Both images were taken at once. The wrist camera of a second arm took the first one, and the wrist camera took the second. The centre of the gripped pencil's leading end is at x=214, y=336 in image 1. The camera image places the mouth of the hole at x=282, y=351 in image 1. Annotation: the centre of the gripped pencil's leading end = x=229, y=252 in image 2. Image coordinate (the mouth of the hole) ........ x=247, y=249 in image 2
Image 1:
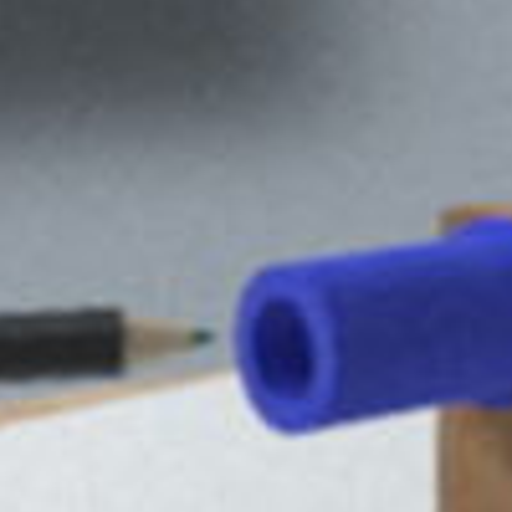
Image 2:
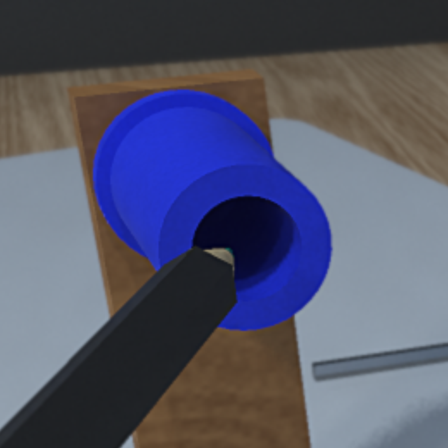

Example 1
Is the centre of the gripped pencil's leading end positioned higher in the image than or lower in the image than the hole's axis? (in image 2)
higher
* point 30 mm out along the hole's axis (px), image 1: x=92, y=384
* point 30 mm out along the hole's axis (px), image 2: x=309, y=320
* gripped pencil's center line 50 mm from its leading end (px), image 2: x=85, y=412
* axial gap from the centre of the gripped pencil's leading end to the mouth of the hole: 8.3 mm
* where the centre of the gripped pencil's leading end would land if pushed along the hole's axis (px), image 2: x=214, y=234
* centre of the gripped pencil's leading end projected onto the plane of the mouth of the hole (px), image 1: x=264, y=328
